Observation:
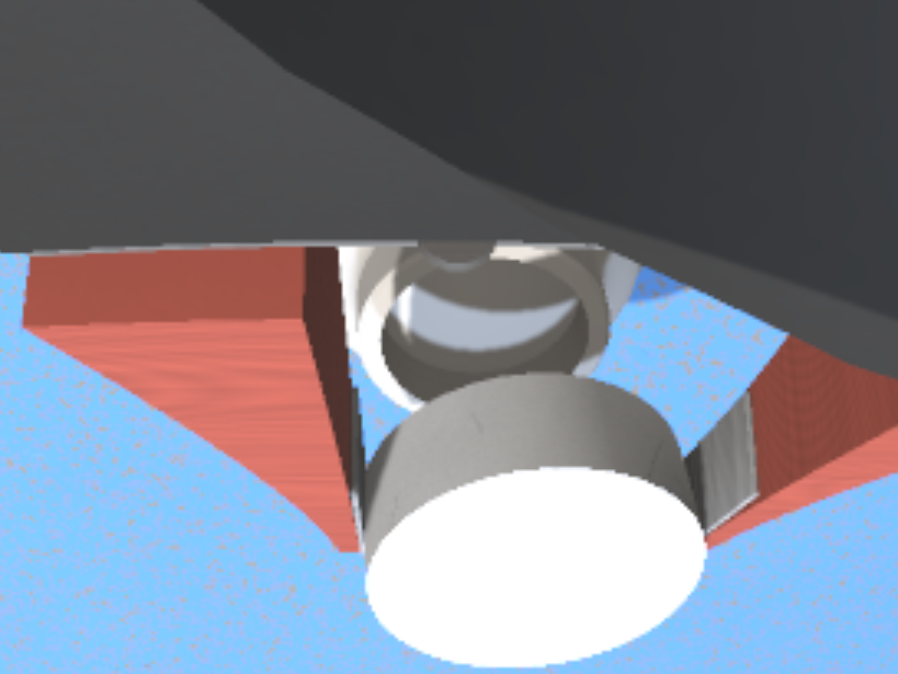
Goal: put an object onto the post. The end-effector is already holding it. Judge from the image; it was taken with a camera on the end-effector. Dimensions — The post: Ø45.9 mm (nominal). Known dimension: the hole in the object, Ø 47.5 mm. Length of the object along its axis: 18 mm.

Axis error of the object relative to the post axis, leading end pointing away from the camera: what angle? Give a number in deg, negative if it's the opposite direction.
-1
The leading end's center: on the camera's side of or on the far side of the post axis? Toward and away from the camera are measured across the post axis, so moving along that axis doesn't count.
far side
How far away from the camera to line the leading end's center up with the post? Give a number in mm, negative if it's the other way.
-2.4
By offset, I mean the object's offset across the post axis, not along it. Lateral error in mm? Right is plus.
3.2 mm
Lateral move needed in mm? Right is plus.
-3.2 mm
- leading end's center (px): (524, 487)
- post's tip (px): (485, 340)
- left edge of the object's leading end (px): (366, 509)
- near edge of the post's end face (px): (471, 244)
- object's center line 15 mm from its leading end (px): (535, 562)
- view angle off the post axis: 42 degrees
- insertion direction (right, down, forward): [-0.03, -0.79, 0.61]
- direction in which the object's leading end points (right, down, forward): [-0.05, -0.80, 0.59]
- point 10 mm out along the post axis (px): (490, 378)
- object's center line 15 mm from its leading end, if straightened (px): (534, 561)
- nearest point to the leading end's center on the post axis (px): (502, 479)
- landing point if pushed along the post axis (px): (504, 347)
